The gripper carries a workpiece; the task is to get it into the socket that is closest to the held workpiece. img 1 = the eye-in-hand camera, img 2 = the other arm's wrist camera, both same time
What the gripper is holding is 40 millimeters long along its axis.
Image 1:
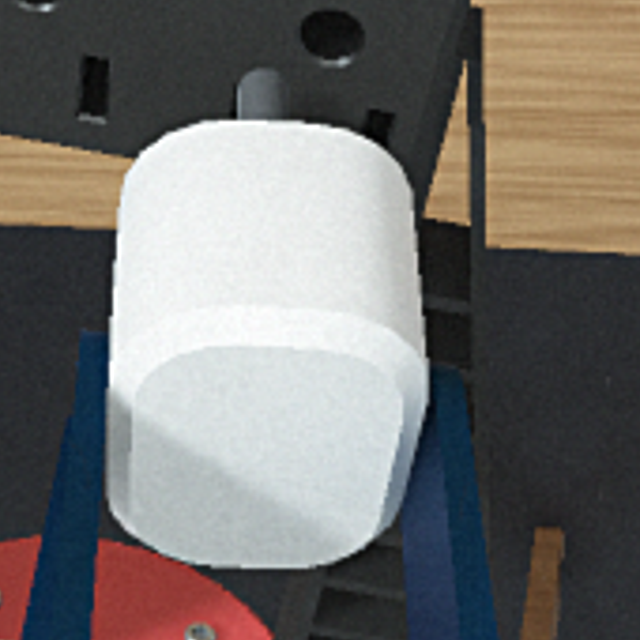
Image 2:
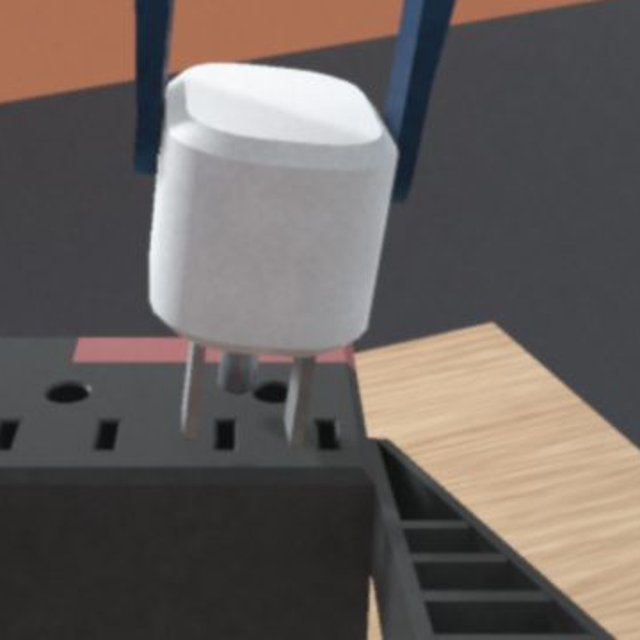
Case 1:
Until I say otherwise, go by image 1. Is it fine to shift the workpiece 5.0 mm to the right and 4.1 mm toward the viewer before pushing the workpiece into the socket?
Not yet. Tilt the workpiece's tail end 7 degrees to the left, pivoting on its tip. Twist it 4 degrees clockwise, as seen from its tail end. Then make that move, and push it straight in.
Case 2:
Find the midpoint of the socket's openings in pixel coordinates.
(319, 88)
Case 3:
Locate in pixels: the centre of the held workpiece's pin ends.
(258, 134)
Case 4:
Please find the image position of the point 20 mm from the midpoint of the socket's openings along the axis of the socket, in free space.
(298, 234)
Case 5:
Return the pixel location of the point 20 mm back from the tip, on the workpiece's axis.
(259, 287)
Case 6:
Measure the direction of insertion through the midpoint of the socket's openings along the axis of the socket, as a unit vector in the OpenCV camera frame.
[0.13, -0.77, 0.62]
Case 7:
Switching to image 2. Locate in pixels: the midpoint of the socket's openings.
(275, 413)
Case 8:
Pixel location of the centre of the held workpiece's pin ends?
(238, 410)
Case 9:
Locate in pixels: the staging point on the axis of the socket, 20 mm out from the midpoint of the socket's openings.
(277, 270)
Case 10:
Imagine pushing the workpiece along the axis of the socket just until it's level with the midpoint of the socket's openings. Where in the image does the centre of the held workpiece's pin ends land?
(238, 430)
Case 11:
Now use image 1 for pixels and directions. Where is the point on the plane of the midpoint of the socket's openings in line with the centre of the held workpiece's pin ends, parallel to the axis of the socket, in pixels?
(262, 114)
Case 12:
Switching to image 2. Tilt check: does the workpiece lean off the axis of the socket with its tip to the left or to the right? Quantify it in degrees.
7 degrees left
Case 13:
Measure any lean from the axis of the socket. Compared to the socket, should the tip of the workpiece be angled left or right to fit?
Right.
